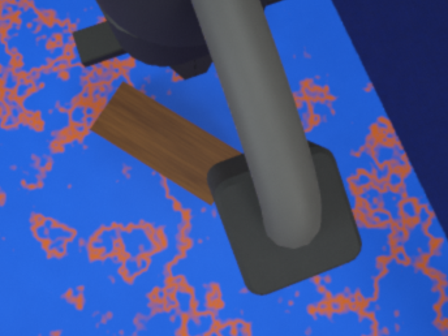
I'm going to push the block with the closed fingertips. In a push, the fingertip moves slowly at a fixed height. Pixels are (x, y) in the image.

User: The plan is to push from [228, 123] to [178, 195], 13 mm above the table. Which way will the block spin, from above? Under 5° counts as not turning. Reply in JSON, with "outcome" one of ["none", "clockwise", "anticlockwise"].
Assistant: {"outcome": "clockwise"}
